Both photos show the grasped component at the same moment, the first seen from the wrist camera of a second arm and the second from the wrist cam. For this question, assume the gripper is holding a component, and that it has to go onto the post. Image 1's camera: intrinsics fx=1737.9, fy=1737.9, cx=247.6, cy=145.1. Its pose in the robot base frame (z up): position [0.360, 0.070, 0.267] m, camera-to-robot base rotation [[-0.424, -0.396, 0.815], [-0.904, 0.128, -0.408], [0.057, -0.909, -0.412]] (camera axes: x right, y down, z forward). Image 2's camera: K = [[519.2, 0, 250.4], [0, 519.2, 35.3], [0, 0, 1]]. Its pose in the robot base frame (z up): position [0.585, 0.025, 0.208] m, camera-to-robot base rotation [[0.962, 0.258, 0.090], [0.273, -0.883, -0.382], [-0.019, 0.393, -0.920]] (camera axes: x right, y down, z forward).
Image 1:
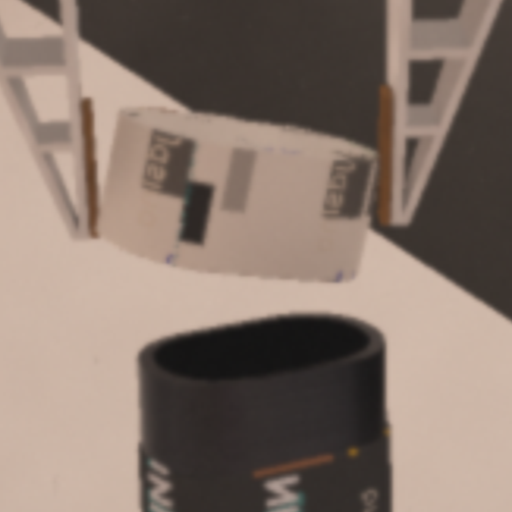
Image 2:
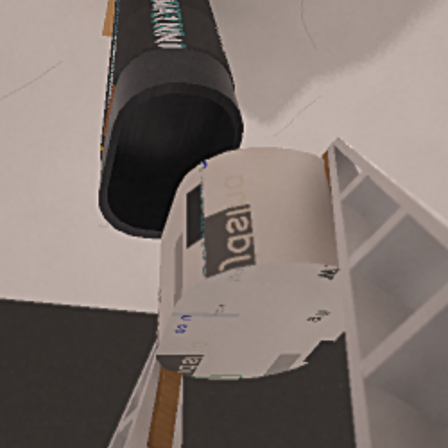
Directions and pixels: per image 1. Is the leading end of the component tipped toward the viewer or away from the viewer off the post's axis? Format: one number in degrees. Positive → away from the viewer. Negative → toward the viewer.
-5

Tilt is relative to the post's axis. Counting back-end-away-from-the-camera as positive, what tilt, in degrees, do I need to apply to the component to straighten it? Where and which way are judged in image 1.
-5 degrees

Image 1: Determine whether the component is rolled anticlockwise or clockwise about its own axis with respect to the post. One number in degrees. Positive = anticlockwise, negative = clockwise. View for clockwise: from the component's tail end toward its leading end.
2

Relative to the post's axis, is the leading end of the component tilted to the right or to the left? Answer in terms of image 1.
left

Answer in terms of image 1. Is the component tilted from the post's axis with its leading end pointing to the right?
no

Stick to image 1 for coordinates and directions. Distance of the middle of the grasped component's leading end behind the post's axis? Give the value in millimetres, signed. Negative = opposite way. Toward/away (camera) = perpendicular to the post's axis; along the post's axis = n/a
15.0

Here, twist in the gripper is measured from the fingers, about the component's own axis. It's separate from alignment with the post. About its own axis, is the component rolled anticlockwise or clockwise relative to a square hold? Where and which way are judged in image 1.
anticlockwise
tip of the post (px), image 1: (262, 346)
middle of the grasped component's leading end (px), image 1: (228, 252)
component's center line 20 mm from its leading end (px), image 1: (250, 142)
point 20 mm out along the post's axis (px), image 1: (258, 233)
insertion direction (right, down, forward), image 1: [0.04, 0.97, 0.23]
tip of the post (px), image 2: (170, 166)
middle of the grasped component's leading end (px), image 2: (247, 219)
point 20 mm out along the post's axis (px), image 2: (176, 238)
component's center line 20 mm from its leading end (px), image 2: (257, 321)
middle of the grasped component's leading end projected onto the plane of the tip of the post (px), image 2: (237, 178)
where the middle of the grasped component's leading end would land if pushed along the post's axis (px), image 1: (231, 319)

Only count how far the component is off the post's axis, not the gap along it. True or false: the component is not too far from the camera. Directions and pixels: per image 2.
False

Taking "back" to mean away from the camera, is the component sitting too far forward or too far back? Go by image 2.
too far back
